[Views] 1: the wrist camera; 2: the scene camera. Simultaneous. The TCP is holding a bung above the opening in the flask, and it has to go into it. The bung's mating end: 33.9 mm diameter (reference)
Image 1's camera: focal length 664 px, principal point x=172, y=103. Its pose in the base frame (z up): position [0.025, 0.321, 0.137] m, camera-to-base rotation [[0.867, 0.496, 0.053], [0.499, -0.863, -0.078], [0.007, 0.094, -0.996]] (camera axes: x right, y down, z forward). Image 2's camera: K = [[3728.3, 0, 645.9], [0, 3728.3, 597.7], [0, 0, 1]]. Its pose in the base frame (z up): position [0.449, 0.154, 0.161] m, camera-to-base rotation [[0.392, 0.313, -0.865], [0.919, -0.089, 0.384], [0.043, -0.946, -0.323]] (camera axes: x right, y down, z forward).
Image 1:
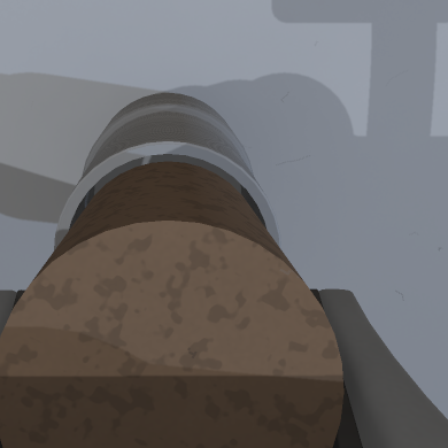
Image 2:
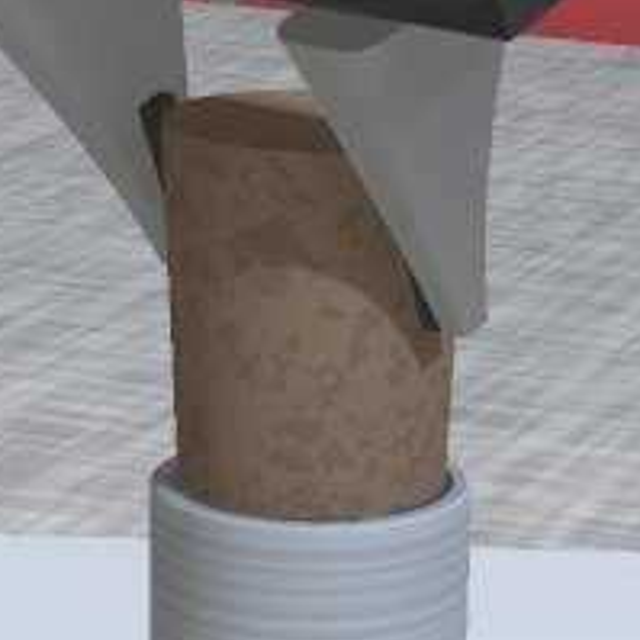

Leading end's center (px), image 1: x=168, y=255
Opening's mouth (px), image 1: x=168, y=254
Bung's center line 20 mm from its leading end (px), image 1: x=168, y=302
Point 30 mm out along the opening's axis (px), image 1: x=168, y=333
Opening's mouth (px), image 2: x=311, y=478
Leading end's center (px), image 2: x=311, y=477
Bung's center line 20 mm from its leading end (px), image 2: x=313, y=315
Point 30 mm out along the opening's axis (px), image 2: x=314, y=233
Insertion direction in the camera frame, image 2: [-0.04, 0.95, 0.32]
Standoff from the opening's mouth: 0.2 mm
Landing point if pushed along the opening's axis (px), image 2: x=311, y=478
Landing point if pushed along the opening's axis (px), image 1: x=168, y=255
